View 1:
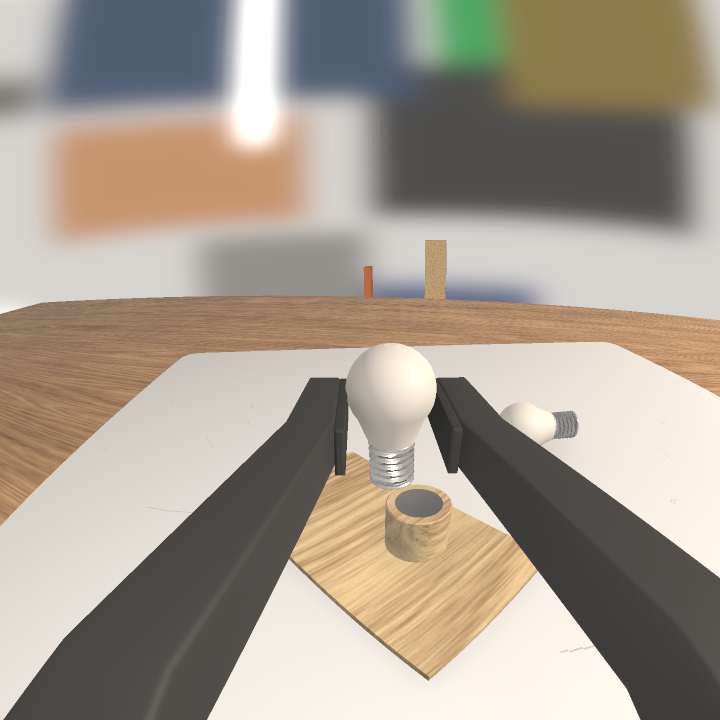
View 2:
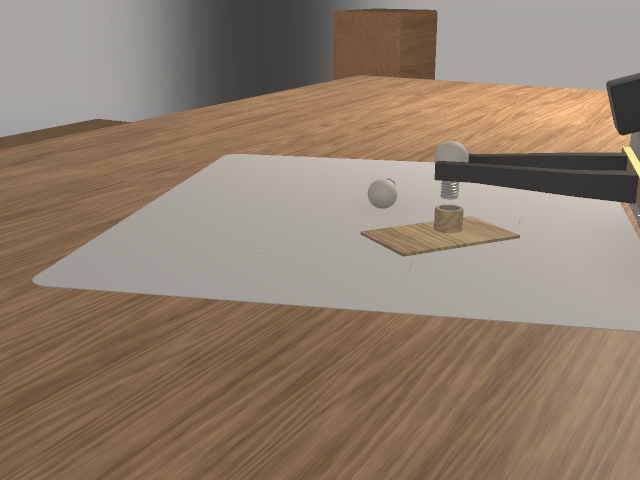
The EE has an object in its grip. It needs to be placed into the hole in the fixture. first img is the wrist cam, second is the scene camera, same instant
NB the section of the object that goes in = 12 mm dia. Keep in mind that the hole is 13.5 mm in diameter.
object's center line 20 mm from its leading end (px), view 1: [391, 409]
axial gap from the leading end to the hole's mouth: 0.91 cm
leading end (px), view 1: [391, 478]
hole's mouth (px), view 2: [449, 207]
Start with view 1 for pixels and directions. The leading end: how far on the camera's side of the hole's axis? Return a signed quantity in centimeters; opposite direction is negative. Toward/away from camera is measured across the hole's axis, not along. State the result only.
0.15
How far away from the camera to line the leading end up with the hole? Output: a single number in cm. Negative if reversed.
0.15
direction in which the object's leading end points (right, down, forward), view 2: [0.00, 0.95, 0.31]
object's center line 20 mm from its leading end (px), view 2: [450, 166]
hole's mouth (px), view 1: [419, 502]
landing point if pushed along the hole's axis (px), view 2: [448, 210]
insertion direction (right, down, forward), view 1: [0.02, 0.96, 0.29]
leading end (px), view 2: [449, 197]
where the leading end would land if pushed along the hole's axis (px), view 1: [391, 504]
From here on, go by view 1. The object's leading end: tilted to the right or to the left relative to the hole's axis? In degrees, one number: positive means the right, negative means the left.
1
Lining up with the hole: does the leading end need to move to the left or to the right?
right
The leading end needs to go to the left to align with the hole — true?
no
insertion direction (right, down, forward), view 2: [-0.01, 0.96, 0.29]
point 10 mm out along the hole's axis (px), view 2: [449, 192]
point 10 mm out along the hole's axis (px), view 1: [421, 472]
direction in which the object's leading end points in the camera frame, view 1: [0.04, 0.96, 0.29]
